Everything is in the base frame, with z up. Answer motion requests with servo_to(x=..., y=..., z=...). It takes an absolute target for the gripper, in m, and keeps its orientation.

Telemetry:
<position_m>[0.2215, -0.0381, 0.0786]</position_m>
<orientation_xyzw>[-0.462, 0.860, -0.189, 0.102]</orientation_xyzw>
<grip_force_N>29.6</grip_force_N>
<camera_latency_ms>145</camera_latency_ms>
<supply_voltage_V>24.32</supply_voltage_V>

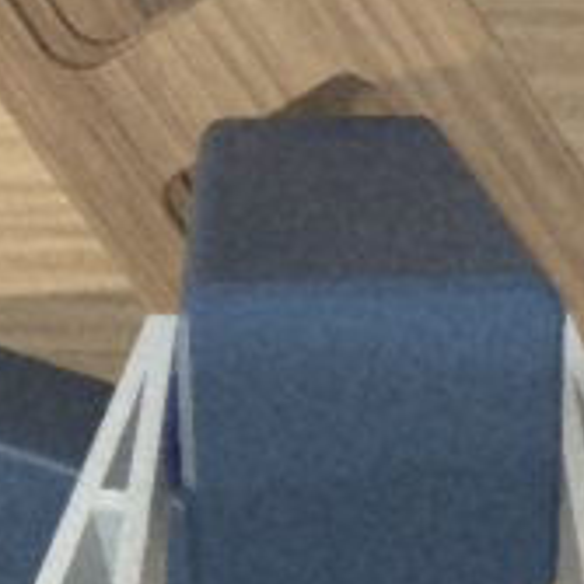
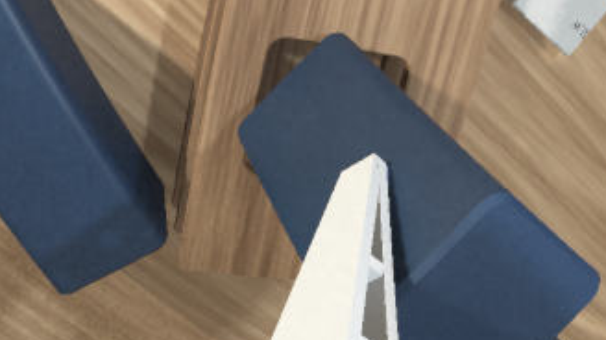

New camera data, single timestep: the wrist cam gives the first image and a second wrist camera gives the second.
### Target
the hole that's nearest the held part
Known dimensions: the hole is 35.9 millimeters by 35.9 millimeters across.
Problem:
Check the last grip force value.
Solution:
29.6 N

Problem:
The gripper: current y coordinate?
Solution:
-0.0381 m

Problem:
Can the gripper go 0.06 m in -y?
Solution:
servo_to(x=0.2215, y=-0.0981, z=0.0786)

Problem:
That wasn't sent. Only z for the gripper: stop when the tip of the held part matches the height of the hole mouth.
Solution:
servo_to(x=0.2215, y=-0.0381, z=0.0754)
